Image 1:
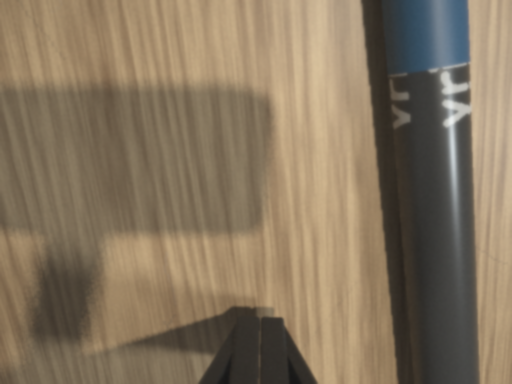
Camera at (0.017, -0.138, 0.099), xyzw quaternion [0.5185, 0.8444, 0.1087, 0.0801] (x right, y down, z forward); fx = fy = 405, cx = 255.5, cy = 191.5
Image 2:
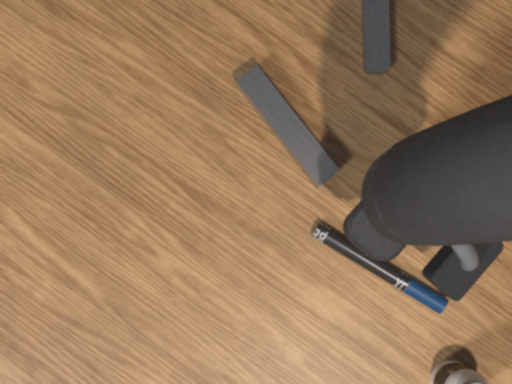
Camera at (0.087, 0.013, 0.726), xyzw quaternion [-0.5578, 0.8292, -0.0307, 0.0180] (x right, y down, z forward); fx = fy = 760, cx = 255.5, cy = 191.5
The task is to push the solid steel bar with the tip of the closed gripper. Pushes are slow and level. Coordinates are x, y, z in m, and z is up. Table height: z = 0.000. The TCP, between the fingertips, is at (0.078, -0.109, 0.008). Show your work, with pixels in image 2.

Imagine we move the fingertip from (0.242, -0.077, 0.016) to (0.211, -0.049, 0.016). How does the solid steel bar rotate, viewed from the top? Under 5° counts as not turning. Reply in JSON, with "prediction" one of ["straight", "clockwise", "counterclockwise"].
Center of mass: (286, 127)
Path: (278, 59) to (263, 99)
Looking along the push, its line passes 0.030 m right of the center of mass.
Pushing on the right turns it counterclockwise.
Answer: {"prediction": "counterclockwise"}
